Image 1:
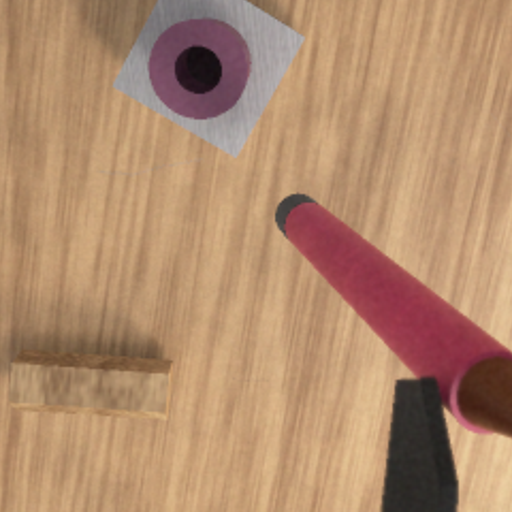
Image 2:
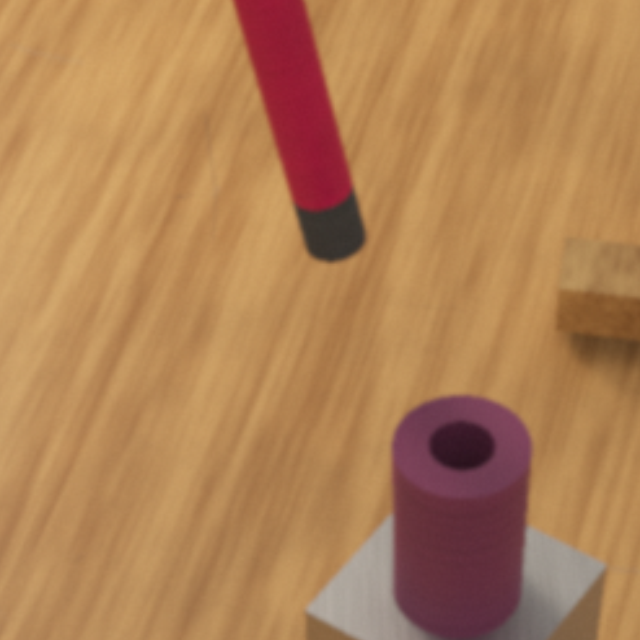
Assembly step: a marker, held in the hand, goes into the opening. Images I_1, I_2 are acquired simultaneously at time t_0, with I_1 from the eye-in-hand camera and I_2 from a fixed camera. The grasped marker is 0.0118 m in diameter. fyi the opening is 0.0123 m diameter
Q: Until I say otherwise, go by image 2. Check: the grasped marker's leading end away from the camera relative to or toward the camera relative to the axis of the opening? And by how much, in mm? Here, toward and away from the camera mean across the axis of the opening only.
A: Away, 37.0 mm
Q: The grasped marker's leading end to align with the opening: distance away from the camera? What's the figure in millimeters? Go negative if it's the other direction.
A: -37.0
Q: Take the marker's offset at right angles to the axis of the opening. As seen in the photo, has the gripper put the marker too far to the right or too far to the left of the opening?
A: It has put it too far to the left.
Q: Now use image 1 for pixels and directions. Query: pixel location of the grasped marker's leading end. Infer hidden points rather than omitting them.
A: (296, 215)
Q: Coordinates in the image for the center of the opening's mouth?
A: (198, 70)
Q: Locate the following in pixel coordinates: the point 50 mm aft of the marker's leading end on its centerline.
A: (346, 260)
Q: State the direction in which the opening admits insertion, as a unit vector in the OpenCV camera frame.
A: [-0.09, -0.28, 0.96]
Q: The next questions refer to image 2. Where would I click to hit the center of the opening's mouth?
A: (462, 445)
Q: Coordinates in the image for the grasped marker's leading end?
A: (337, 244)
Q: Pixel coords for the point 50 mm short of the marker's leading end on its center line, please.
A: (275, 26)
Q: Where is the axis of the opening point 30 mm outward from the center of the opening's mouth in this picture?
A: (466, 326)
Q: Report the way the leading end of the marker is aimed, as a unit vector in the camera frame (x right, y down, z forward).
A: [0.17, 0.58, 0.80]
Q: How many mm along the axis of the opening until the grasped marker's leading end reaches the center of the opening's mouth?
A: 14.9 mm
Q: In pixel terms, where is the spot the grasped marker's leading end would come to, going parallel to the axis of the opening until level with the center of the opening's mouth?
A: (338, 302)
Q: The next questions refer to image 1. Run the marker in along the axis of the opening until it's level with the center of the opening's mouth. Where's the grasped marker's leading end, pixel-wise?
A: (295, 203)
